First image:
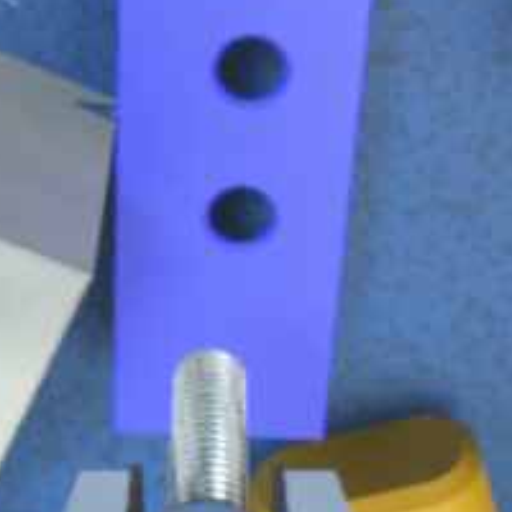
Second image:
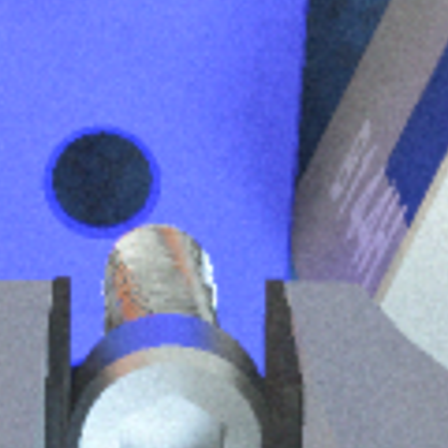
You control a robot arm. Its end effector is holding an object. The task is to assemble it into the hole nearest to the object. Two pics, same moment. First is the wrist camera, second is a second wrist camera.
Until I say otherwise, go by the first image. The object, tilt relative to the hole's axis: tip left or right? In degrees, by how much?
0°
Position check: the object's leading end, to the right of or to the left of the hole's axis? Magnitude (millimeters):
4 mm left
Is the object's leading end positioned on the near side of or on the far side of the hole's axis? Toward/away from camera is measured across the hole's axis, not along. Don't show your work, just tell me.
far side
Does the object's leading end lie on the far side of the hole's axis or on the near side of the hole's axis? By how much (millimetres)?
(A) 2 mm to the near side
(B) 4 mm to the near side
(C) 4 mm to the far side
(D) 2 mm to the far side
D
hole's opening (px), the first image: (241, 218)
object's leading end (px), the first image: (209, 376)
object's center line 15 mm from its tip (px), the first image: (208, 461)
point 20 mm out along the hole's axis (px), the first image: (244, 299)
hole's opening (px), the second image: (102, 182)
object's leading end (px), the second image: (157, 272)
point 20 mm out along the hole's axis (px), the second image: (101, 249)
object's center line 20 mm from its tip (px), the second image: (164, 364)
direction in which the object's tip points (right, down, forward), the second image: [-0.01, -0.16, 0.99]
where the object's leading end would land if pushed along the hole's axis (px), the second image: (149, 159)
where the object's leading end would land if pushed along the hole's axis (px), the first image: (210, 232)
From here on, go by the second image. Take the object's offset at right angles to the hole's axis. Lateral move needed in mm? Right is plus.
-4 mm
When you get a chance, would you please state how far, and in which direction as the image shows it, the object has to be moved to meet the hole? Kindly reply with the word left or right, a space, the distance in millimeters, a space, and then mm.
left 4 mm
